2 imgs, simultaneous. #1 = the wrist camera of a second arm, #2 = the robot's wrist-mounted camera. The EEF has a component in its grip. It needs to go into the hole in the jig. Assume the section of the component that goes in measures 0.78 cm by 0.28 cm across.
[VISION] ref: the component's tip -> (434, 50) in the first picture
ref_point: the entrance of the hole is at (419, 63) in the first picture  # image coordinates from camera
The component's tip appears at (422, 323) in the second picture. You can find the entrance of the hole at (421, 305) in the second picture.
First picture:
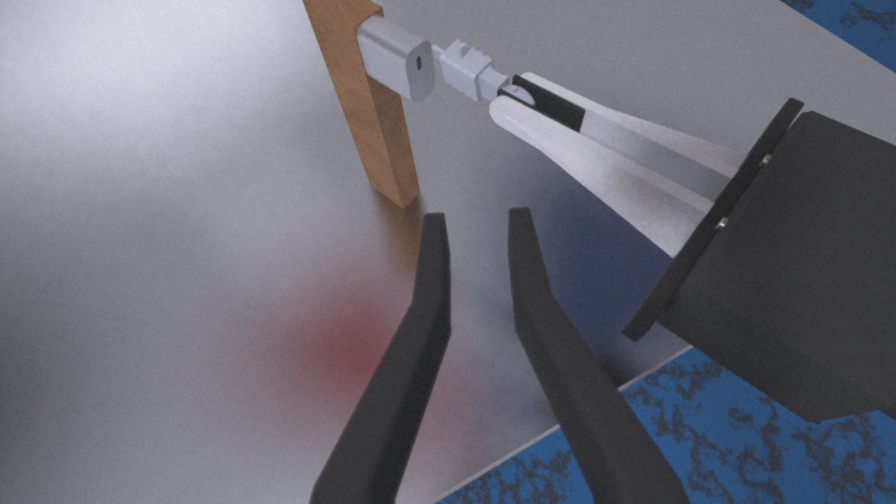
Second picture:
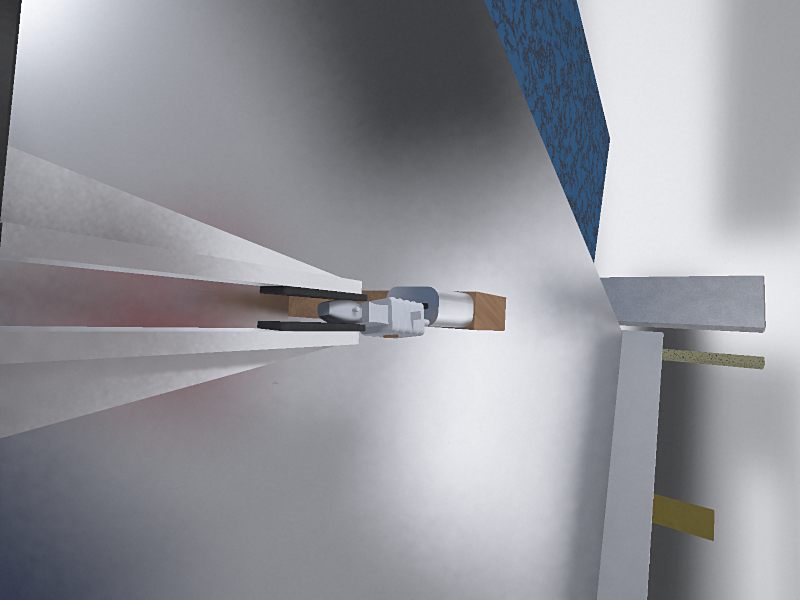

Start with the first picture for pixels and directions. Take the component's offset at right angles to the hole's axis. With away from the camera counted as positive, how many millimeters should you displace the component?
-3 mm
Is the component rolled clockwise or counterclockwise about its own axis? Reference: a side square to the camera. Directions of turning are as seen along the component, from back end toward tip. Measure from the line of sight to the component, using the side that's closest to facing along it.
clockwise
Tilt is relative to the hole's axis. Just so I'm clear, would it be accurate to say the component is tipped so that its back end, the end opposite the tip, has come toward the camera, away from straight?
Yes
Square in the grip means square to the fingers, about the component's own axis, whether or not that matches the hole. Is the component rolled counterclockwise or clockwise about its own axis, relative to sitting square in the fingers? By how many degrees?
counterclockwise, 9°
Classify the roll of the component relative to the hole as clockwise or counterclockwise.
counterclockwise
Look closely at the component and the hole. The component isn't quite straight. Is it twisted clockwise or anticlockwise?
anticlockwise
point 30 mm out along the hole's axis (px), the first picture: (465, 89)
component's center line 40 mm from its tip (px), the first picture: (494, 87)
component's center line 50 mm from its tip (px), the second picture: (347, 312)
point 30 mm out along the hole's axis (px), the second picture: (381, 301)
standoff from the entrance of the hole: 3 mm
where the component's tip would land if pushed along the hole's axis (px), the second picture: (426, 323)
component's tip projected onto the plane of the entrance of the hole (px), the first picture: (430, 48)
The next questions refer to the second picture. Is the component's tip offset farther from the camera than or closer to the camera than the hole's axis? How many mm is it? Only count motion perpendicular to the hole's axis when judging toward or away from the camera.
closer, 4 mm
